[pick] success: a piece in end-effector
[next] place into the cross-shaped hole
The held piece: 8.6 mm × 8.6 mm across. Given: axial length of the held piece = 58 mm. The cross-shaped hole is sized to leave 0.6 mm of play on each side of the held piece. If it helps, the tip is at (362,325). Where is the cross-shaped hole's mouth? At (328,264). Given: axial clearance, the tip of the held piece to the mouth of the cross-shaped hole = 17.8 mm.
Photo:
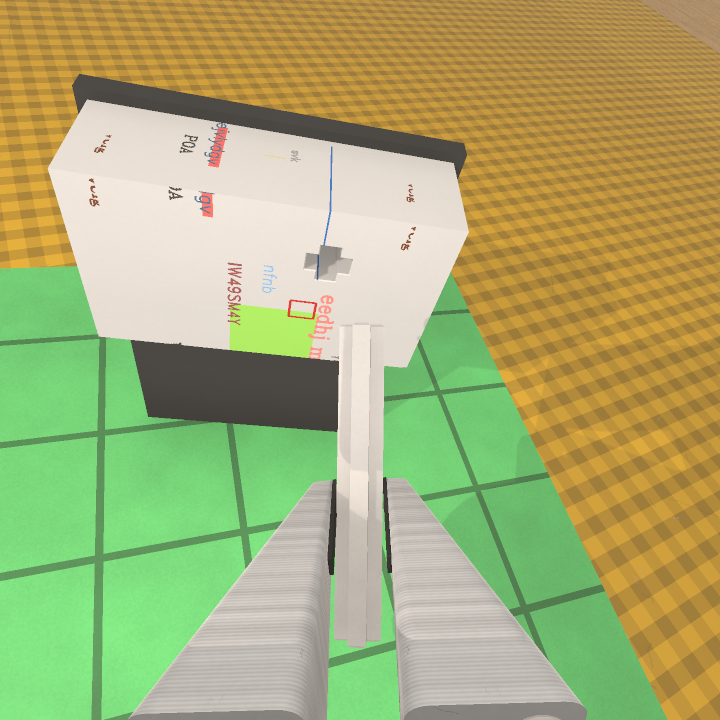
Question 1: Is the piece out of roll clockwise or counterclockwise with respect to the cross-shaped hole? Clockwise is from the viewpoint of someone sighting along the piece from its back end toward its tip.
Counterclockwise
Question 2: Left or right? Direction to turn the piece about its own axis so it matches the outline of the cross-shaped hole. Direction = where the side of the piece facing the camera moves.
Right
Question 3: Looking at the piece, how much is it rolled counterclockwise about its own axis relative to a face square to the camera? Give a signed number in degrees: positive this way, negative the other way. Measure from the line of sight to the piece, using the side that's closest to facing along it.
3
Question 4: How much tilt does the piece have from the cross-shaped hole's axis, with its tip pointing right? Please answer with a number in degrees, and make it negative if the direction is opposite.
1
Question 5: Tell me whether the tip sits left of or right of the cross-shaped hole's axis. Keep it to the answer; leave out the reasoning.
Right
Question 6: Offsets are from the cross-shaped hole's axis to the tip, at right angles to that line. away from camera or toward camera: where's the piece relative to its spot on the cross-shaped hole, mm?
toward camera, 0.7 mm
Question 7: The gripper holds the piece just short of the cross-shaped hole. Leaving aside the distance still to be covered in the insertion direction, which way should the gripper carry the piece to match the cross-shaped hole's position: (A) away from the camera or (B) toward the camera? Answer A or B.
A
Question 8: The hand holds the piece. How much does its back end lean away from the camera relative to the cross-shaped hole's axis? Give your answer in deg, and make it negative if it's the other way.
33
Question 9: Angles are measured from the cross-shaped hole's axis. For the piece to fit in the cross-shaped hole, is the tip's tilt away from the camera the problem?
No
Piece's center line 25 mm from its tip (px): (360,455)
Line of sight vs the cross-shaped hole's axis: 43°
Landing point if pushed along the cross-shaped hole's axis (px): (360,262)
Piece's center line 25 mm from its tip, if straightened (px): (366,440)
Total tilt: 33°
